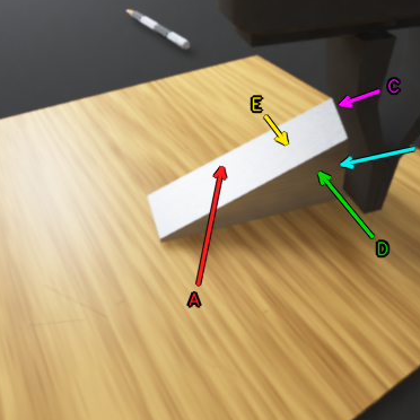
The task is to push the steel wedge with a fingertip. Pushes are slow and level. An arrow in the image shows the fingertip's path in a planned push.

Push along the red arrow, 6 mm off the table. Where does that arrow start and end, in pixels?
From (198, 284) to (221, 168)

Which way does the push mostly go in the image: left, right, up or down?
up

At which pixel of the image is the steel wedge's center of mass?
(289, 167)

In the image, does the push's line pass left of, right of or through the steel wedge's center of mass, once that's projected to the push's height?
Left of it

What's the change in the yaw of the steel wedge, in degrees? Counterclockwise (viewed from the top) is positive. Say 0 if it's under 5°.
-47
